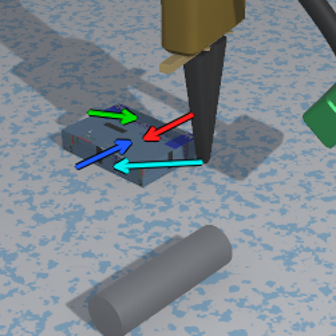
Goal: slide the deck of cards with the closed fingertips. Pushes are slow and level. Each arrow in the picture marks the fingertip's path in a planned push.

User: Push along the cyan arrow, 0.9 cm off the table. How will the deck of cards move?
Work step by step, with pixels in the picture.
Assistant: The push goes from (200, 162) to (116, 166).
In the picture, it goes mostly left.
The center of mass is at (129, 142).
The push's line passes below the center of mass.
Pushing left, below the center of mass, turns it clockwise.
Answer: It slides, and turns clockwise by about 30° (seen from above).
